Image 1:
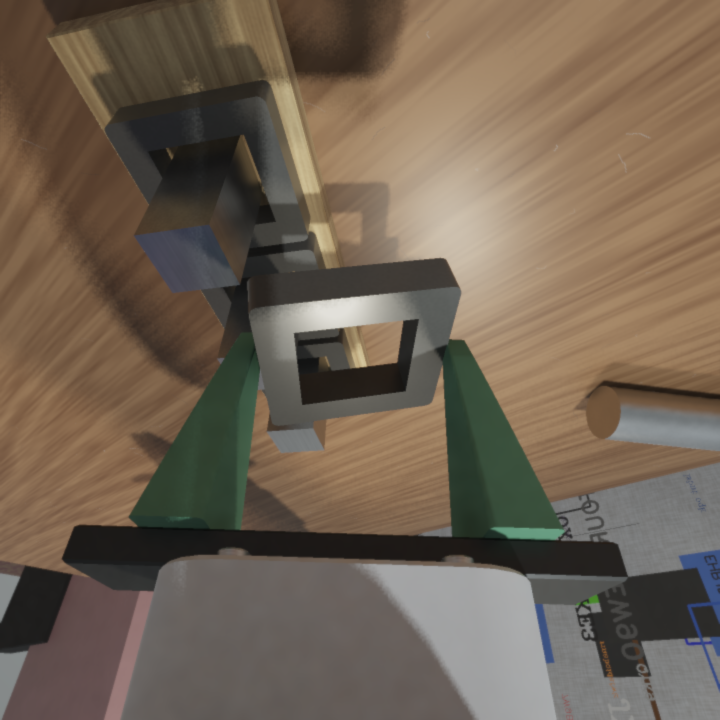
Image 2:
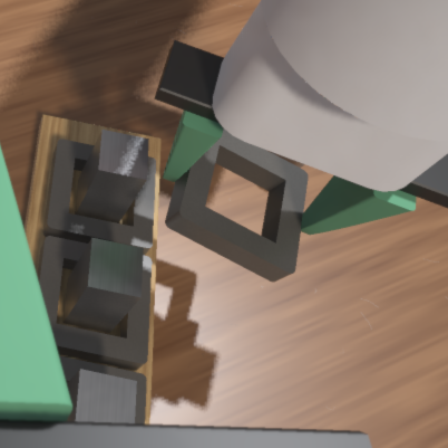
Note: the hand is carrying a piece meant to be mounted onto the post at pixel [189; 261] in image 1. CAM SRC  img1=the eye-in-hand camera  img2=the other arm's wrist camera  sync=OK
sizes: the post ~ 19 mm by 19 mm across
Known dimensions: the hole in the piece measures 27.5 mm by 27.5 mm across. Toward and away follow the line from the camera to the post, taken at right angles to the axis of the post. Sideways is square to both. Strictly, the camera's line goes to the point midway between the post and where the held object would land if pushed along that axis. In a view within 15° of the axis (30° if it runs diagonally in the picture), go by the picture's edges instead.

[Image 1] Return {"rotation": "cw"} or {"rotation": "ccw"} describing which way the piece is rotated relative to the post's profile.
{"rotation": "cw"}
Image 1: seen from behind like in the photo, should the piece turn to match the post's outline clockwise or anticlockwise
anticlockwise
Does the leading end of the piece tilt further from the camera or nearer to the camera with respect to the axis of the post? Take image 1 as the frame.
Further
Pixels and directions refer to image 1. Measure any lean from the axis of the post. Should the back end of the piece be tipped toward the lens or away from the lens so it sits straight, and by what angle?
Away from the lens, 4.7°
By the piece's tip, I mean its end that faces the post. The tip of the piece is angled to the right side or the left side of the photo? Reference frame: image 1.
It is angled to the left side.
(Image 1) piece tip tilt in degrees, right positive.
-10.4
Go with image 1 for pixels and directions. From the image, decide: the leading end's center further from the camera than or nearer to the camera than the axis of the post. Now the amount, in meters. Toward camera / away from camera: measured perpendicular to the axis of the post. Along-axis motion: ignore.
Further, 0.002 m
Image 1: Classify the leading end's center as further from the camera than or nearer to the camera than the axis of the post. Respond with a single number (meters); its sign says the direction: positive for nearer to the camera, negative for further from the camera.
-0.002
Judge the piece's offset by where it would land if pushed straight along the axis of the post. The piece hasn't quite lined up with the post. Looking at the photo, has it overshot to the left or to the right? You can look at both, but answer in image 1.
It has overshot to the right.
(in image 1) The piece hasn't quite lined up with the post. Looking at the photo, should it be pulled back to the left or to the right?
It should be pulled back to the left.
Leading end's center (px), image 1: x=349, y=334
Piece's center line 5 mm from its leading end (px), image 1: x=352, y=349
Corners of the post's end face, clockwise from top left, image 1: x=133, y=235, x=209, y=224, x=239, y=284, x=172, y=293
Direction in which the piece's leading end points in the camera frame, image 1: [-0.17, -0.76, 0.63]
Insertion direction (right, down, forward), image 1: [0.03, -0.79, 0.61]
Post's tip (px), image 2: x=124, y=154
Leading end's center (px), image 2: x=230, y=203
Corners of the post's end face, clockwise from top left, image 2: x=102, y=129, x=149, y=138, x=147, y=179, x=98, y=169
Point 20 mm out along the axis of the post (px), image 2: x=139, y=126
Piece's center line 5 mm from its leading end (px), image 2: x=238, y=198
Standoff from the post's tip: 0.012 m
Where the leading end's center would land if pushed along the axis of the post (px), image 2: x=217, y=218
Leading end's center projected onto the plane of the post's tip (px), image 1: x=350, y=301
